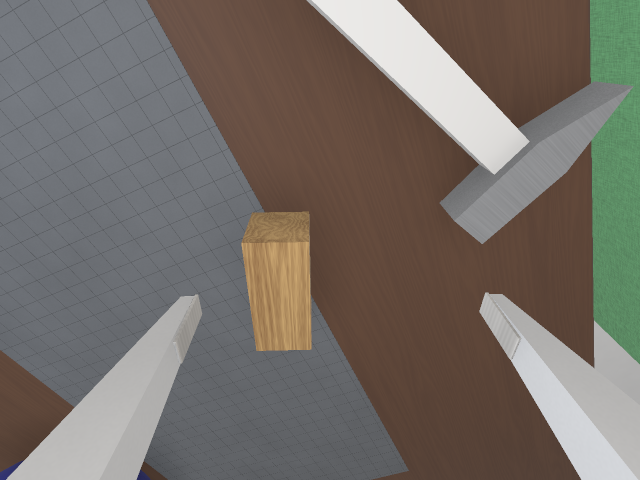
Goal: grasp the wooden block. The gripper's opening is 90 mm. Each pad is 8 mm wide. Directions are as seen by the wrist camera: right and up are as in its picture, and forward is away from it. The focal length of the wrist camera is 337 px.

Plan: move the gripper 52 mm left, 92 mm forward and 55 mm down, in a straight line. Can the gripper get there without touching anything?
Yes.

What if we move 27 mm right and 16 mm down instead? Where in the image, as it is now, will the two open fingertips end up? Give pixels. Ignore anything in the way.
(284, 353) and (564, 349)
